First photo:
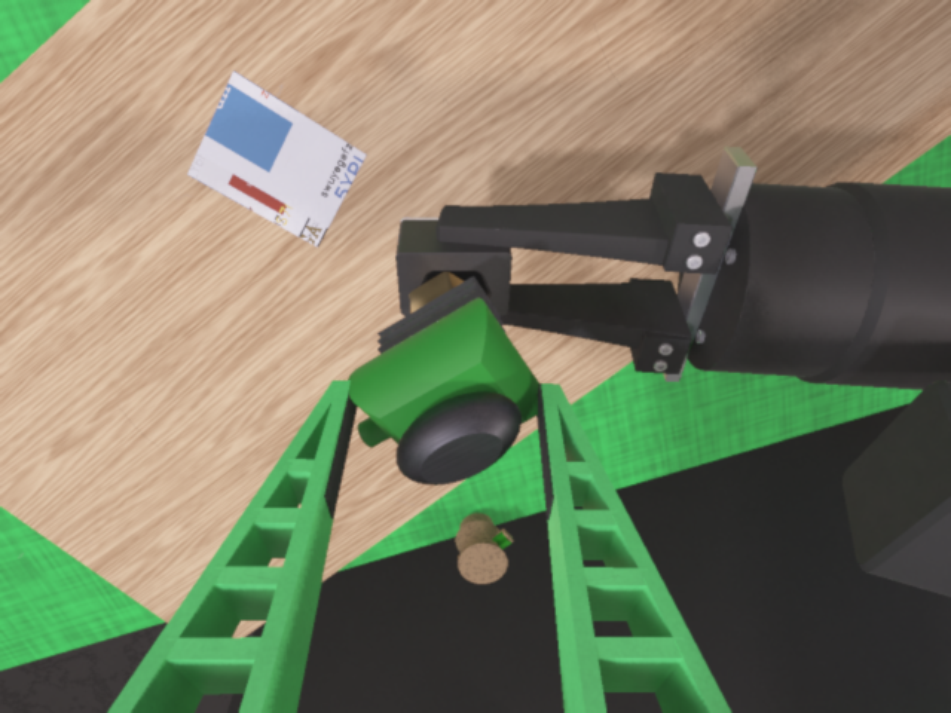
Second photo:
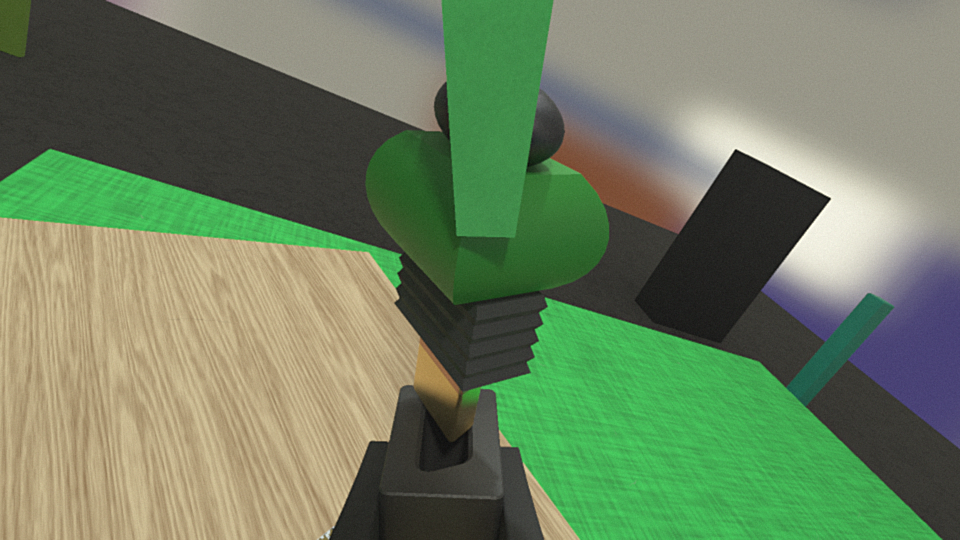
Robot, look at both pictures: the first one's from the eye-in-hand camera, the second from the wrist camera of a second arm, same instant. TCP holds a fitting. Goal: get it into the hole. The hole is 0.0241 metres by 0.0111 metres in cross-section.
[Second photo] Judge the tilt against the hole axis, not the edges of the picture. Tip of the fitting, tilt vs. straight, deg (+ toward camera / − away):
-5.7°
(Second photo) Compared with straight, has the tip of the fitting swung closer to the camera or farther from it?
farther
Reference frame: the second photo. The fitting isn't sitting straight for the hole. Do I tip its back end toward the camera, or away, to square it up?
Away
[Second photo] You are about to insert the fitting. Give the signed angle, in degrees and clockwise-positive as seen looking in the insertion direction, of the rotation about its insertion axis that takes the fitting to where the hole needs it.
+30.8°
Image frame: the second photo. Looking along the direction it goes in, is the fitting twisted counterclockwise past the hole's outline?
Yes.
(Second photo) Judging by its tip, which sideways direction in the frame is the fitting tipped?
Left
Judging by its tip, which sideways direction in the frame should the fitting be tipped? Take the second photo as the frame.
Right
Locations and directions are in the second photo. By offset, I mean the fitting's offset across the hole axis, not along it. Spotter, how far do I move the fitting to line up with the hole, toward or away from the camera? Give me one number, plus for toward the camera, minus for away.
+7.1 mm
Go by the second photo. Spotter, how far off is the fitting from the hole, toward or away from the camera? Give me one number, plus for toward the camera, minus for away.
-7.1 mm
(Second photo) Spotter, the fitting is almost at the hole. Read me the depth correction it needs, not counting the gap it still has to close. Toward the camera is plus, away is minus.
+7.1 mm
